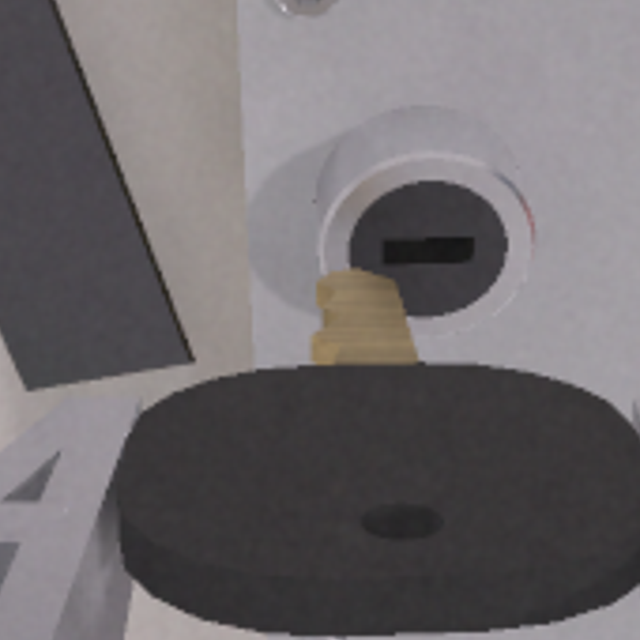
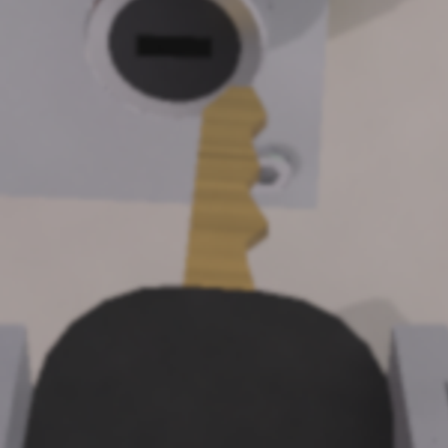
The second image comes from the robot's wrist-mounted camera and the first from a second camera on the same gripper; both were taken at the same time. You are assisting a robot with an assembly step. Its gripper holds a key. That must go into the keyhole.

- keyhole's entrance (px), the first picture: (428, 250)
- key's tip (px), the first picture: (347, 281)
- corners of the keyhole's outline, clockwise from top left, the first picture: (382, 239), (473, 236), (473, 261), (382, 265)
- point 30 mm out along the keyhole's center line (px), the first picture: (471, 501)
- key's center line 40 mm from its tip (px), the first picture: (394, 511)
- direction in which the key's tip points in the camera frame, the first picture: [-0.08, -0.24, 0.97]
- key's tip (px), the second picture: (242, 93)
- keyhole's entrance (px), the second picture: (174, 46)
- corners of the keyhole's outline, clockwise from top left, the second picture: (135, 34), (212, 37), (212, 58), (136, 55)
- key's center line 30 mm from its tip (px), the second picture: (215, 383)
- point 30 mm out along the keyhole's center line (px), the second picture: (140, 249)
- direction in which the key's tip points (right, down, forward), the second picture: [0.08, -0.76, 0.64]
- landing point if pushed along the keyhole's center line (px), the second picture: (245, 58)
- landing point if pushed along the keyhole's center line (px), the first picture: (343, 241)
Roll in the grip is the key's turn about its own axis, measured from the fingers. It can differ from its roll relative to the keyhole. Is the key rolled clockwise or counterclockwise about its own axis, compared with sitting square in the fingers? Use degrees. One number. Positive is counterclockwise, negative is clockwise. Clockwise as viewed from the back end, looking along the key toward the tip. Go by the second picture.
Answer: 0
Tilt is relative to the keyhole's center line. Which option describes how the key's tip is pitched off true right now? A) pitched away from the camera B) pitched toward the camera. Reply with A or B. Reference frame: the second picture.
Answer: B
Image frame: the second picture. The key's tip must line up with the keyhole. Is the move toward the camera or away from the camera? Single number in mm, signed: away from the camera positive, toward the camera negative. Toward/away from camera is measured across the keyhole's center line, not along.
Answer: 0
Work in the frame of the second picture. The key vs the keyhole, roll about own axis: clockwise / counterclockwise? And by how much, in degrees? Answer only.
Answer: clockwise, 1 deg
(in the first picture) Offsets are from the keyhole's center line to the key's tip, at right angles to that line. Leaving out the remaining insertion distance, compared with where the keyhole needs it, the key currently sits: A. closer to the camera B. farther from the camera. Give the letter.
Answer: A
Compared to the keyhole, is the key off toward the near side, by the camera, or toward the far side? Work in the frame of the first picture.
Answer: Toward the near side, 2 mm.
